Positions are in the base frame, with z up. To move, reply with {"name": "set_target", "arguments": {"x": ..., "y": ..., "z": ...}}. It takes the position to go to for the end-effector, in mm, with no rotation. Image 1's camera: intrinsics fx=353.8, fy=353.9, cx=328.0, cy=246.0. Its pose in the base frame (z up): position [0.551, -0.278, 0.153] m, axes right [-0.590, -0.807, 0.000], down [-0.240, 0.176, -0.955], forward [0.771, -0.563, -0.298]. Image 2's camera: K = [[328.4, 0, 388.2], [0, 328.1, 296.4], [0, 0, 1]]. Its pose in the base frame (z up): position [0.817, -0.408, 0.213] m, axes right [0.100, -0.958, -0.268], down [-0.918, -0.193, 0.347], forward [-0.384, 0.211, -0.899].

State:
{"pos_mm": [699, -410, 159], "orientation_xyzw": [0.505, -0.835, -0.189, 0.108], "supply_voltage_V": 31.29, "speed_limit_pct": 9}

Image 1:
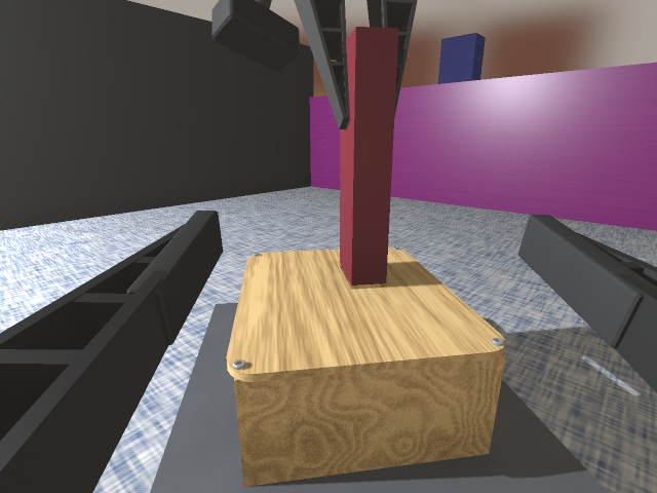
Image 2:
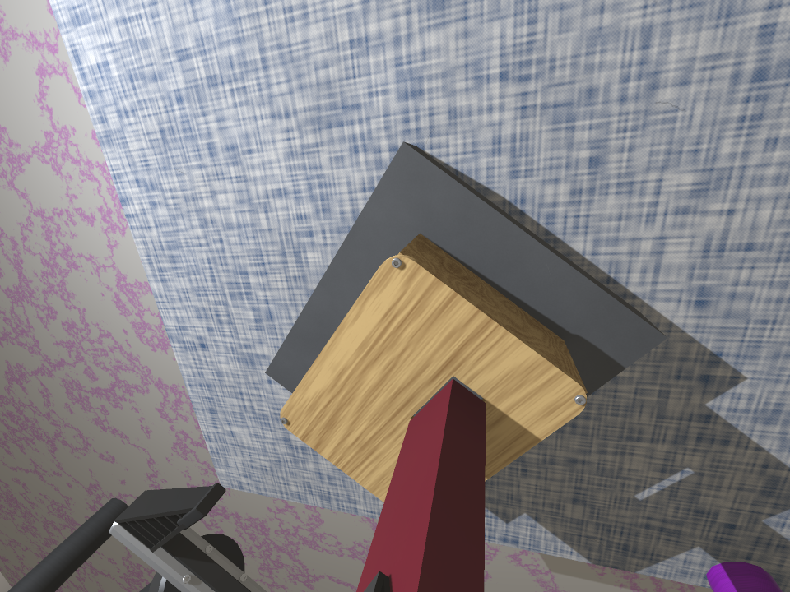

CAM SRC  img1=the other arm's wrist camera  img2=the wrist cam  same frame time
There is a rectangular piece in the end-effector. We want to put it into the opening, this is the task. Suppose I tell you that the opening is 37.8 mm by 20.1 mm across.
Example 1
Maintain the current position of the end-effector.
{"name": "set_target", "arguments": {"x": 699, "y": -410, "z": 159}}
